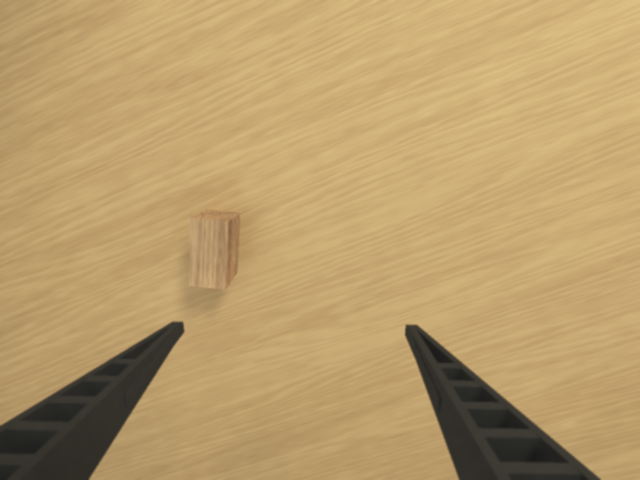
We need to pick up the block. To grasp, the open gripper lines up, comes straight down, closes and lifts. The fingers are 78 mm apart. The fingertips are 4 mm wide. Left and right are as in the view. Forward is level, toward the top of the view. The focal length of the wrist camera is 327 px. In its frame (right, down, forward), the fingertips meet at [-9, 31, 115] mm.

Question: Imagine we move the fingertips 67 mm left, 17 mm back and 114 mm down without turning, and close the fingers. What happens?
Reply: It's held firmly, and lifts cleanly.

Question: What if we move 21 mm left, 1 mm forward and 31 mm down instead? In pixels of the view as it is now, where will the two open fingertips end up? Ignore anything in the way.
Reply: [164, 287] and [340, 289]

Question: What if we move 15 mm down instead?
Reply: [199, 307] and [396, 309]

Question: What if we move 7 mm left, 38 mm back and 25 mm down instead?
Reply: [201, 371] and [371, 373]

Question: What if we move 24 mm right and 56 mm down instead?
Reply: [275, 270] and [426, 271]

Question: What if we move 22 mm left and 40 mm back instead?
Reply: [140, 419] and [341, 422]

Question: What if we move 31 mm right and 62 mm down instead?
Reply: [289, 265] and [435, 267]

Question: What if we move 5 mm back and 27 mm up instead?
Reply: [146, 394] and [426, 398]

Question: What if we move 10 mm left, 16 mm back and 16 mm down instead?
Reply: [180, 340] and [368, 342]
